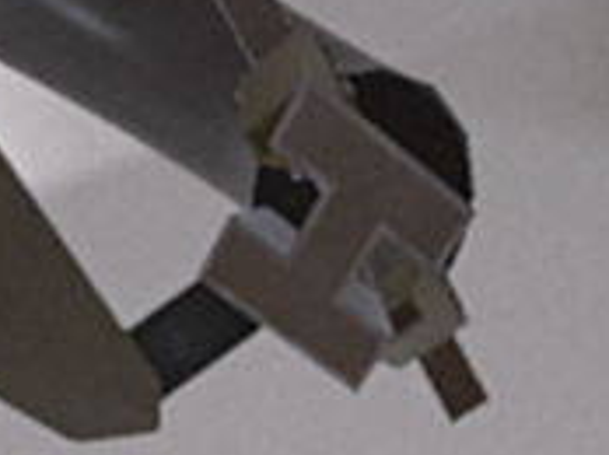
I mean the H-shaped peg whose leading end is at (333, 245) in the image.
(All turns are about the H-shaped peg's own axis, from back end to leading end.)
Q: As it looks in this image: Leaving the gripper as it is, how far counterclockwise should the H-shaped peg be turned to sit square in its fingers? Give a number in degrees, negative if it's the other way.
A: -23
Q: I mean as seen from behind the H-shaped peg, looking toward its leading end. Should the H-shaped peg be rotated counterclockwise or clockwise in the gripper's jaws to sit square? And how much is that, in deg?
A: 23 deg counterclockwise
